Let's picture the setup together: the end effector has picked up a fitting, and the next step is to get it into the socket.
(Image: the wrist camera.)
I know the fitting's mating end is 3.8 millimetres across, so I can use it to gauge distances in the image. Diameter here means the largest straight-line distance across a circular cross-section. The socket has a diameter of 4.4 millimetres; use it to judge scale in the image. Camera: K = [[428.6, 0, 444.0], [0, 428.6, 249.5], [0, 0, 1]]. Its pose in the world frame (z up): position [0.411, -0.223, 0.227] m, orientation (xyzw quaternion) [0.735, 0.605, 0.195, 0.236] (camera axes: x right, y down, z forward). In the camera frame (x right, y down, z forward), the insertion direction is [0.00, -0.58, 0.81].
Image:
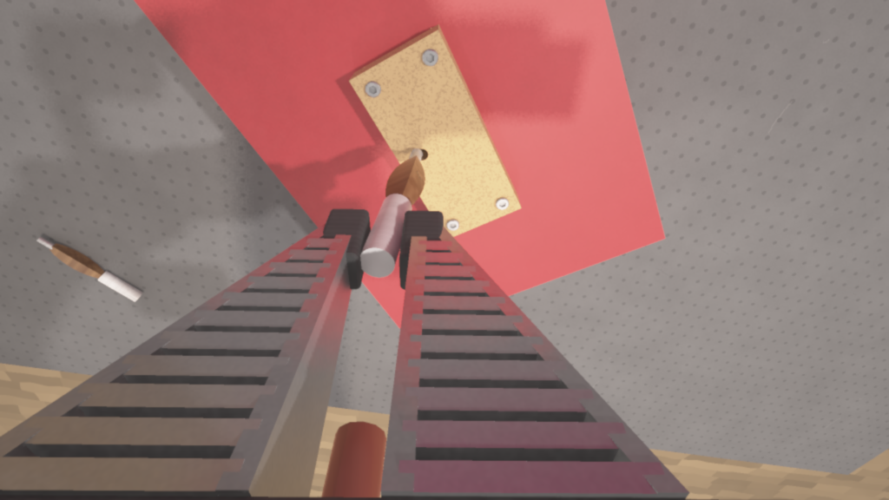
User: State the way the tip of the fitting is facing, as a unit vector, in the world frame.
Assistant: [0.06, 0.07, -1.00]
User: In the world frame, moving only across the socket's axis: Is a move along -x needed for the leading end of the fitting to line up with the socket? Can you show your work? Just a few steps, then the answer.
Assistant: Move right ≈ 1.8 mm, along [0.33, 0.94, 0.00]
Move to the far side ≈ 1.1 mm, along [0.94, -0.33, 0.00]
x: 1.8 × 0.33 + 1.1 × 0.94 = 1.6 mm
=> No
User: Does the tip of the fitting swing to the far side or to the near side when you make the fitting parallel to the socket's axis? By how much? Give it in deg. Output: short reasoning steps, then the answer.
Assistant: If it were straight, the fitting would be seen about 23° from end-on
It's seen about 22° from end-on
Its back end leans 23 - 22 = 1° to the near side, so its tip points to the far side
=> Near side, 1°
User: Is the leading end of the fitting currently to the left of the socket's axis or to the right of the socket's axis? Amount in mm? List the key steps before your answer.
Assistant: Tip at (416, 153), socket at (422, 154)
Gap along the axis ≈ 2.3 mm
Pushed straight in, it lands at (417, 150)
Its miss has a component of 5.2 px left
Scale that way ≈ 2.92 px/mm
Offset = 5.2 / 2.92 = 1.8 mm
=> Left, 1.8 mm
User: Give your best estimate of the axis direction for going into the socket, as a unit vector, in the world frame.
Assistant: [0.00, 0.00, -1.00]
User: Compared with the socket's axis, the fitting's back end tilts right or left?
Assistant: Left
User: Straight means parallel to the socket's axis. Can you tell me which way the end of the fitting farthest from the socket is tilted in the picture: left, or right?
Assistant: Left
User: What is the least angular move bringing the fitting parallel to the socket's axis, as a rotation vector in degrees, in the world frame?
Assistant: [-4, 3, 0]
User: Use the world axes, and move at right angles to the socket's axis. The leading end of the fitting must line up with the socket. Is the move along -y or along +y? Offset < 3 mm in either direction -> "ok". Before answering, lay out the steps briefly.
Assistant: Move right ≈ 1.8 mm, along [0.33, 0.94, 0.00]
Move to the far side ≈ 1.1 mm, along [0.94, -0.33, 0.00]
y: 1.8 × 0.94 + 1.1 × -0.33 = 1.3 mm
=> ok
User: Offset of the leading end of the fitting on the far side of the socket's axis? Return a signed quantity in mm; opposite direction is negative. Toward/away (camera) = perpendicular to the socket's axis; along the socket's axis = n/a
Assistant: -1.1
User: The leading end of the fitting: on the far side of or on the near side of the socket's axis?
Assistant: Near side
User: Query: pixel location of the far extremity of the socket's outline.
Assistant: (421, 160)
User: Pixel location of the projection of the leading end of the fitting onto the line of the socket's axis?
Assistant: (421, 157)
